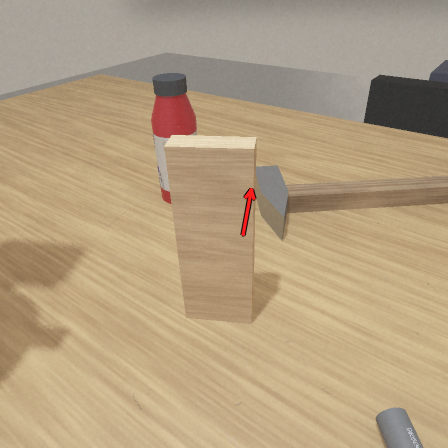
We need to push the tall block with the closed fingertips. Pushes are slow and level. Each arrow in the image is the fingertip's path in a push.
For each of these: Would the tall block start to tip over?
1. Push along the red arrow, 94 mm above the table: Yes.
